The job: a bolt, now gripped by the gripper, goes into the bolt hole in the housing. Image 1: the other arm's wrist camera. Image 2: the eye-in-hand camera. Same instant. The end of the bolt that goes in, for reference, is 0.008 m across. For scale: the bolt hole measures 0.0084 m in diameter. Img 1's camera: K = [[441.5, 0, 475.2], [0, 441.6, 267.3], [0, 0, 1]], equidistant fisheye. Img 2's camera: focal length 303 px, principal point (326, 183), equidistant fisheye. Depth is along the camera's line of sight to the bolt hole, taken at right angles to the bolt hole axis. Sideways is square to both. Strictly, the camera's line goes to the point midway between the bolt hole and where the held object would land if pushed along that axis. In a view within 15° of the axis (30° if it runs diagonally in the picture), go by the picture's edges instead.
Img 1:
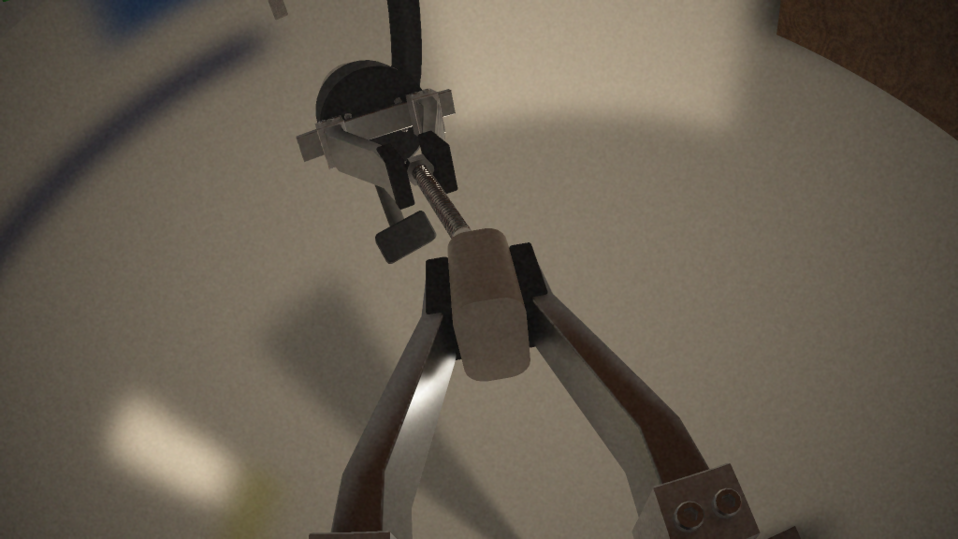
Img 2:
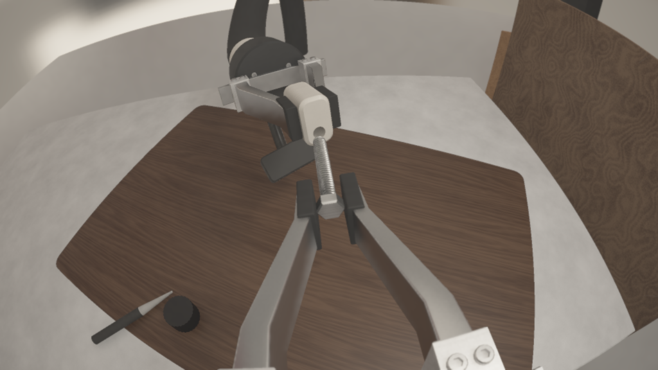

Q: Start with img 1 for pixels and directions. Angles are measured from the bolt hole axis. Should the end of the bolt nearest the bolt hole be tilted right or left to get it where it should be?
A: left

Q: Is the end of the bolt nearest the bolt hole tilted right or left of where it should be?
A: right

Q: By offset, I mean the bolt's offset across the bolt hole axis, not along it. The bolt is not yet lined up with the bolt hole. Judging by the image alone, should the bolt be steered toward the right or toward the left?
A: Toward the right

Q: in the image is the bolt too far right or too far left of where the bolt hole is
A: too far left

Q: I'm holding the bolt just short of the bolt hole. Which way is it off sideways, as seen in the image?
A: Left.

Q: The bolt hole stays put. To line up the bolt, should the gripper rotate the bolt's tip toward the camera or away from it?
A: Rotate the tip 8° toward the camera.

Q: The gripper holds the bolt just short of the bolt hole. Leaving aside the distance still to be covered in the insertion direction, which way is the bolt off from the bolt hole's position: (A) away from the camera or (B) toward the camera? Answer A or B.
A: A
